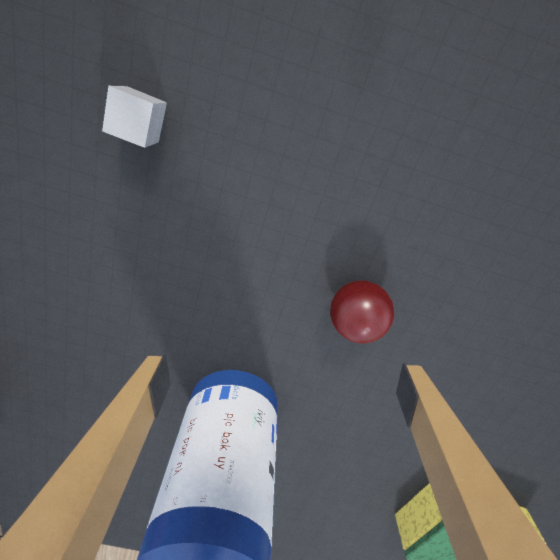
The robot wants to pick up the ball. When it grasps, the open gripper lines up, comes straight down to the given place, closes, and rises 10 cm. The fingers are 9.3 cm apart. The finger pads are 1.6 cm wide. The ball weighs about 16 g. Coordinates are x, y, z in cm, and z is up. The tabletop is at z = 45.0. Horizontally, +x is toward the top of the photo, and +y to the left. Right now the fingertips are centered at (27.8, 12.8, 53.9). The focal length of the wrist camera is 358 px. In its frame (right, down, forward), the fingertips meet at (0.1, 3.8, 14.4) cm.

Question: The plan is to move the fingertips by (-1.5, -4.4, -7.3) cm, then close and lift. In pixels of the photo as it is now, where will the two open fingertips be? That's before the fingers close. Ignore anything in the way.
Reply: (281, 306) and (437, 311)

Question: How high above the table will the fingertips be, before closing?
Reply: 1.6 cm

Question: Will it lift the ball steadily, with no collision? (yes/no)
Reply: yes
